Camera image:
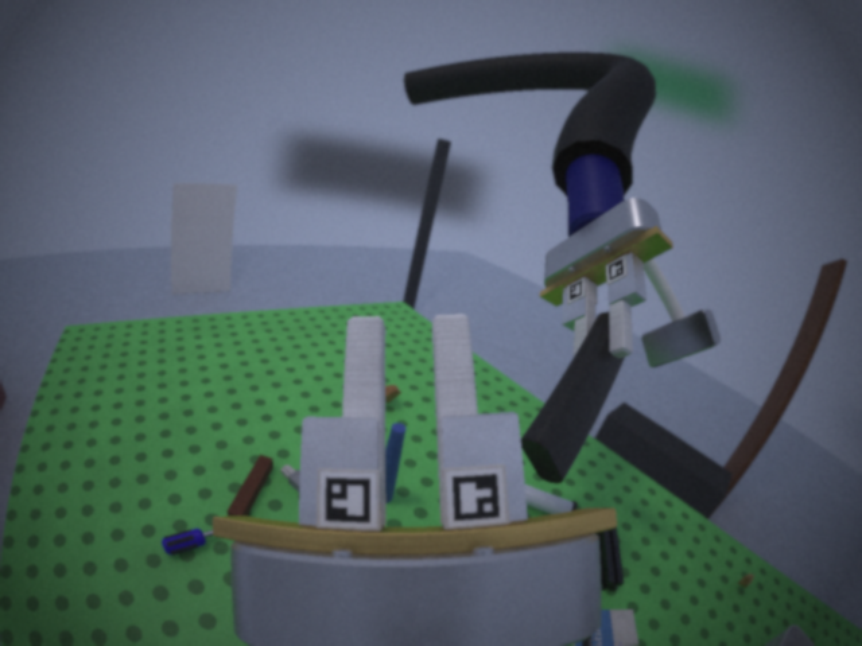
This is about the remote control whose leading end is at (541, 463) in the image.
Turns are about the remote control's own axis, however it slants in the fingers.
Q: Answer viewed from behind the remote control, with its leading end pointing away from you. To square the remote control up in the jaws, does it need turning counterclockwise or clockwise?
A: clockwise
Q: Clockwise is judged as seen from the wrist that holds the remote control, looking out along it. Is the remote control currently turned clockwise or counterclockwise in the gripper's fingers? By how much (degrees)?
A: counterclockwise, 13°
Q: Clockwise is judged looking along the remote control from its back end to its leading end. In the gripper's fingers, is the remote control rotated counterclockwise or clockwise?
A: counterclockwise
